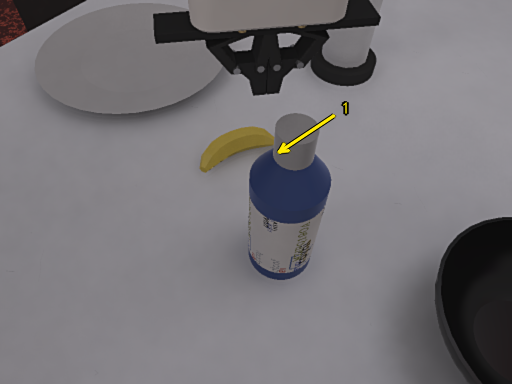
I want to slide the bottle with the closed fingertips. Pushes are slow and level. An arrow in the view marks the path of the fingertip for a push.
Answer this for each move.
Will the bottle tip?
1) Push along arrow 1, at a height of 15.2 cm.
Yes.
